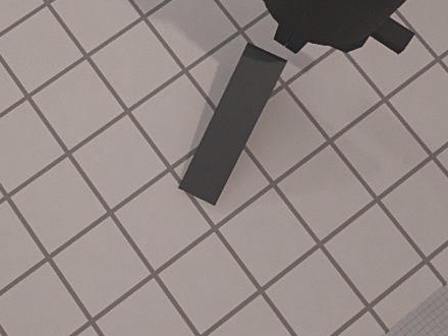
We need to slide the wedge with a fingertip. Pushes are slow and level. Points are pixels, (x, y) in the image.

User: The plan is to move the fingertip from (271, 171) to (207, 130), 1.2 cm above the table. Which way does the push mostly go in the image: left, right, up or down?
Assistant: left

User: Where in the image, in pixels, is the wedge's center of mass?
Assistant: (237, 111)

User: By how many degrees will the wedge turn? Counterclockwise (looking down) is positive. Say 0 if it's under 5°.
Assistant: -42
